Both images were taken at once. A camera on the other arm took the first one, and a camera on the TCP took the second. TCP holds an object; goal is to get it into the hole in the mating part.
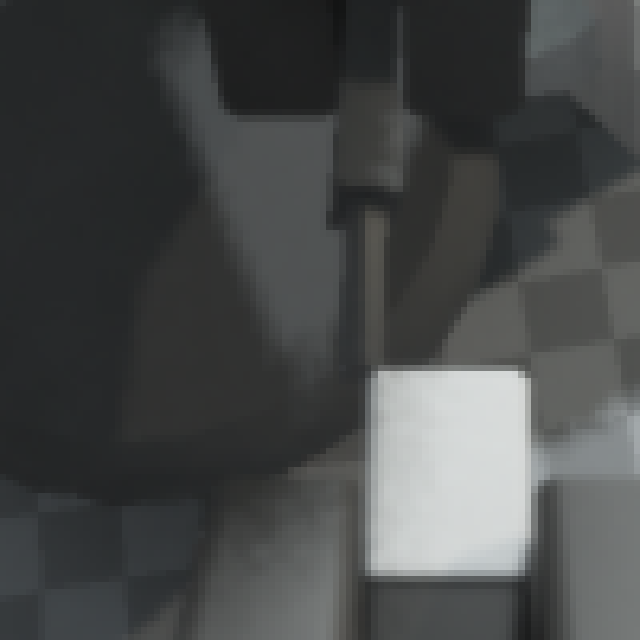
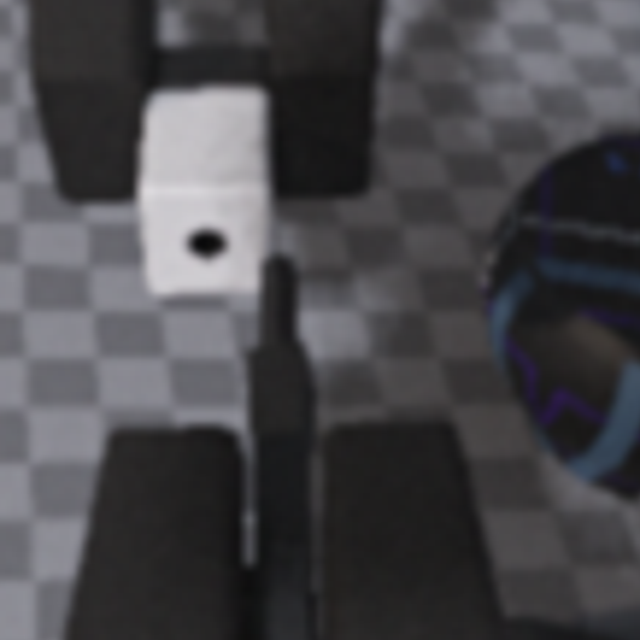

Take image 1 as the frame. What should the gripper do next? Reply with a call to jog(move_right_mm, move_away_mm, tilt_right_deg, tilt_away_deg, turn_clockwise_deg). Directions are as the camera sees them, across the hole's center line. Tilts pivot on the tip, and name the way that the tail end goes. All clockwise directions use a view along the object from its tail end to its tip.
jog(6.2, -0.6, 0, 0, 8)
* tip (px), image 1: [360, 374]
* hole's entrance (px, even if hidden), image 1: [448, 406]
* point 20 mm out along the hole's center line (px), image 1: [448, 166]
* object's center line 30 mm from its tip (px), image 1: [367, 29]
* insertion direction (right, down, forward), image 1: [0.00, 0.94, -0.35]
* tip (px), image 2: [279, 266]
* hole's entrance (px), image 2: [206, 244]
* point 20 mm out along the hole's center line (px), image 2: [201, 402]
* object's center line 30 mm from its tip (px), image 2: [283, 525]
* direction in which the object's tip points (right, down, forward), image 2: [0.00, -0.74, 0.67]
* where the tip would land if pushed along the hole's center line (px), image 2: [278, 246]
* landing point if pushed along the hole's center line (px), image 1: [360, 409]
